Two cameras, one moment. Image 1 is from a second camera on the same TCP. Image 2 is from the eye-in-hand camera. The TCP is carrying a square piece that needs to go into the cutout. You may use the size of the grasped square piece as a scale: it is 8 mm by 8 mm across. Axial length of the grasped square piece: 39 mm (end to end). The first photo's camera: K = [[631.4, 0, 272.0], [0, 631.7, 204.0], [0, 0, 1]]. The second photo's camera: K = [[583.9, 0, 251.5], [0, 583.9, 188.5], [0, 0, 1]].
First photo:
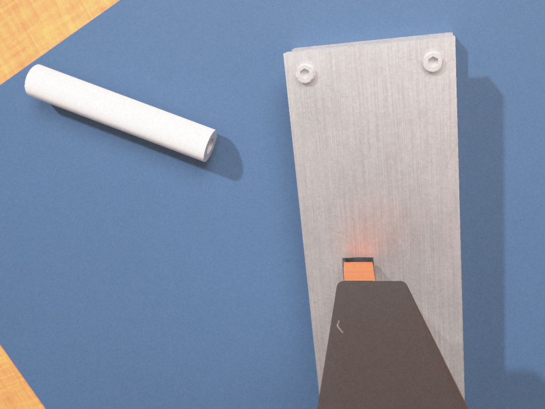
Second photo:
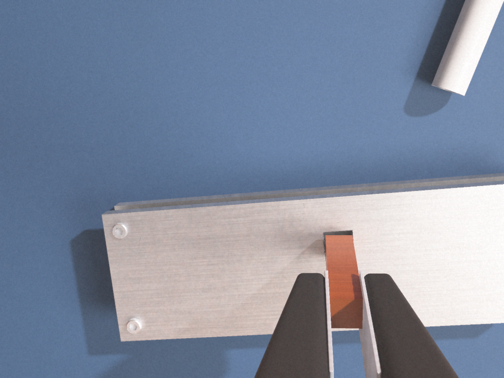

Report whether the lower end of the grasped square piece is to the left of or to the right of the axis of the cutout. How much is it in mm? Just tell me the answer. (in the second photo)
0 mm
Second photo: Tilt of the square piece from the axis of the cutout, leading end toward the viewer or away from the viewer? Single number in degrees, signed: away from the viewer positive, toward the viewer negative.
-7
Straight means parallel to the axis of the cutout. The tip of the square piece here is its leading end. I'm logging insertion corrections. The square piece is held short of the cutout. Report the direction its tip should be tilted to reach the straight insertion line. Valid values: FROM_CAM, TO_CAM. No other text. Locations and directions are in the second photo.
FROM_CAM
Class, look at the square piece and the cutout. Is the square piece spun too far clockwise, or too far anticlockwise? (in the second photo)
clockwise
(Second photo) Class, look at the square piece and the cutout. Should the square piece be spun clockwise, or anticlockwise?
anticlockwise
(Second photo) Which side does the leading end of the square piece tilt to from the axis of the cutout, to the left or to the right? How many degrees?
Right, 1 deg
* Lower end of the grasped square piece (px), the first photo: (358, 275)
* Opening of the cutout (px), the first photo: (358, 272)
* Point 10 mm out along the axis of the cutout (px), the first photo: (355, 287)
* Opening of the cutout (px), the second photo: (338, 245)
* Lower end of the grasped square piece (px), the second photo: (338, 247)
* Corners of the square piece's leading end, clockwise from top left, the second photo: (325, 235), (352, 235), (351, 259), (325, 259)
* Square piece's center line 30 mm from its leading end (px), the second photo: (343, 295)
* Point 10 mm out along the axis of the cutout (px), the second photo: (340, 255)
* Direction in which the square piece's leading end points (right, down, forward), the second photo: [0.10, -0.32, 0.94]
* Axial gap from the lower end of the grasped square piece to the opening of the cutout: 2 mm
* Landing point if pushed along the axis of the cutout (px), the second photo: (338, 245)
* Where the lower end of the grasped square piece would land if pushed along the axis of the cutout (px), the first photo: (358, 272)
